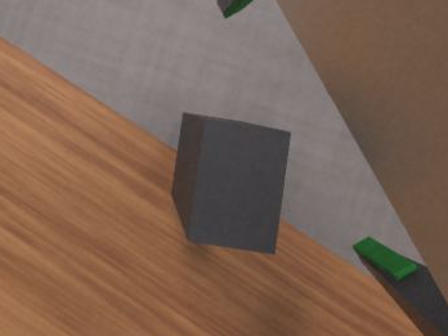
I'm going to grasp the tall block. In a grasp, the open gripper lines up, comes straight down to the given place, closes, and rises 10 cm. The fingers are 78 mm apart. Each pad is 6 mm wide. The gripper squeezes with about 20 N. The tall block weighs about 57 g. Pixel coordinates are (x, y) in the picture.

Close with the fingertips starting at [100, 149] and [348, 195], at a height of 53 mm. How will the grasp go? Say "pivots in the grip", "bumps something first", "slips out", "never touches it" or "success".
success
